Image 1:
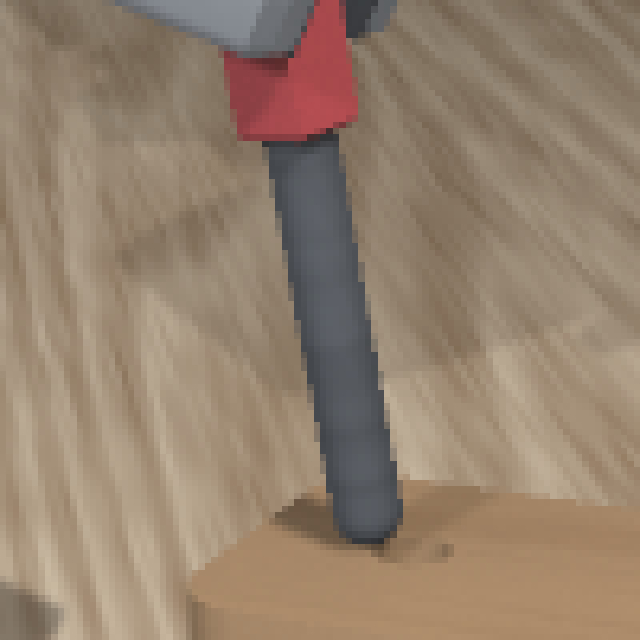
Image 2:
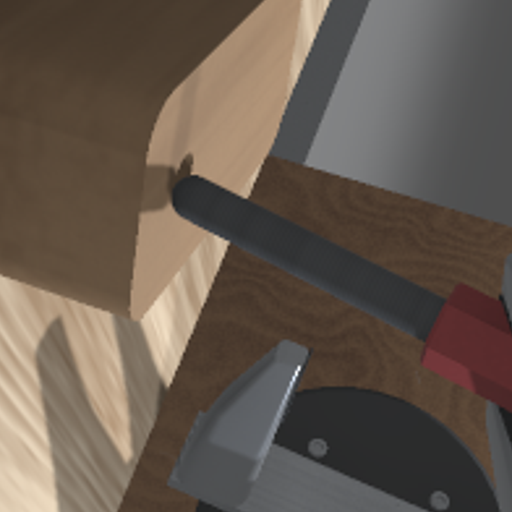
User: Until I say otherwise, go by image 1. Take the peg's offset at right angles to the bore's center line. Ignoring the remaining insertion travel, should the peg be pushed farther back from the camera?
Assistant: No.

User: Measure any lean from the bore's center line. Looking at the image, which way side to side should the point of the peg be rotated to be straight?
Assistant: Left

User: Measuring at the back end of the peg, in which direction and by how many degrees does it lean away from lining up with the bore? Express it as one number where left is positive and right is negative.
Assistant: +8°

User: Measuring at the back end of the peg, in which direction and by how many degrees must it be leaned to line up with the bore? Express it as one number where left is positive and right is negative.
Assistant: -8°

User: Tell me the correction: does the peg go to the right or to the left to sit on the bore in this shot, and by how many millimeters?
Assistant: To the right, 3.1 millimeters

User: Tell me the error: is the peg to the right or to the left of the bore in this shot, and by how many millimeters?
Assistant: To the left, 3.1 millimeters

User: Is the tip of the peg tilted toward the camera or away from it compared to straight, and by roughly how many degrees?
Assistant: Away from the camera, 5°

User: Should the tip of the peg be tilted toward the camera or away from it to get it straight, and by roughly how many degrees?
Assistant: Toward the camera, 5°
